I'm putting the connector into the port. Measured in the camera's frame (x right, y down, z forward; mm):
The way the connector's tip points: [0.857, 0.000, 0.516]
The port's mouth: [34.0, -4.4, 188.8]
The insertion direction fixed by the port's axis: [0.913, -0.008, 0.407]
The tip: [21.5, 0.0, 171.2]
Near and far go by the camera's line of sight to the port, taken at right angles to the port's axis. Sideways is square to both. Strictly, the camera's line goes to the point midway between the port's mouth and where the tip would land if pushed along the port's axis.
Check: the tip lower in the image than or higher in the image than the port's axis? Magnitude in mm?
Lower, 4.2 mm
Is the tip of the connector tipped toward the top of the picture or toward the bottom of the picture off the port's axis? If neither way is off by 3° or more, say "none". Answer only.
none
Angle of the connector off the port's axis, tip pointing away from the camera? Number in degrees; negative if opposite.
7.0
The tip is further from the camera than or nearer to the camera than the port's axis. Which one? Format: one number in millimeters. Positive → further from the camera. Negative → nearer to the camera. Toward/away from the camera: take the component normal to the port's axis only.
-11.1
